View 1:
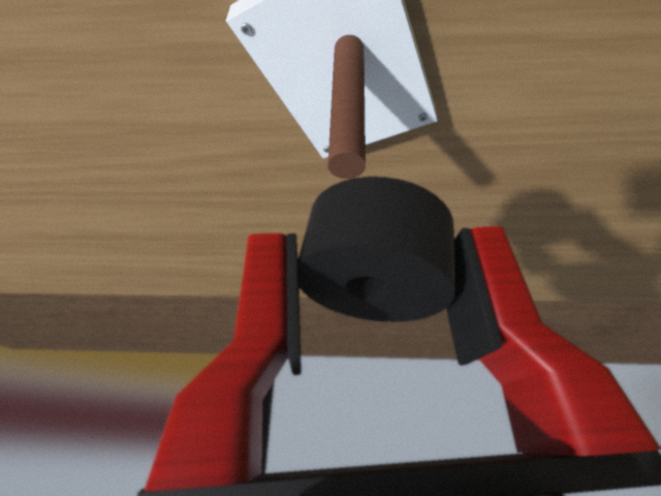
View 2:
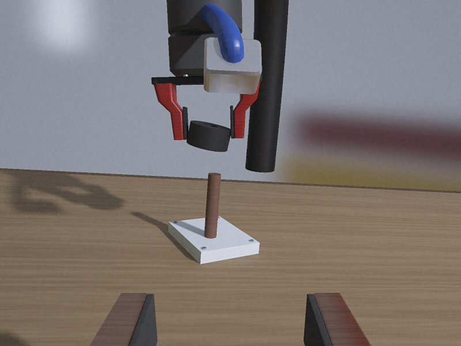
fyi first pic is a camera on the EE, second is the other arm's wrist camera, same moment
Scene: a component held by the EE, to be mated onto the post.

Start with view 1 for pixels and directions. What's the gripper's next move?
Swing the component's tail end 7.7° right and 3.7° farther from the camera, pivoting on its leading end. Move the component 9.5 mm left and 5.5 mm farther from the camera. Then slide it straight on.
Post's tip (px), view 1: (346, 166)
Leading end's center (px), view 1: (379, 226)
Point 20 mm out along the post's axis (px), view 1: (345, 218)
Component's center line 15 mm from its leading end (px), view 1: (373, 274)
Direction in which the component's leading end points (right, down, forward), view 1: [0.18, -0.83, 0.54]
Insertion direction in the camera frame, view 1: [0.04, -0.87, 0.50]
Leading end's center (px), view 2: (206, 146)
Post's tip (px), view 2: (214, 174)
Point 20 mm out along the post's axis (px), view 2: (216, 152)
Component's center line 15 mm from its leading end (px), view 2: (210, 130)
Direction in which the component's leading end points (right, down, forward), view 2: [-0.22, 0.95, 0.23]
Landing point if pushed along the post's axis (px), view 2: (205, 174)
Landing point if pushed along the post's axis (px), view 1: (377, 153)
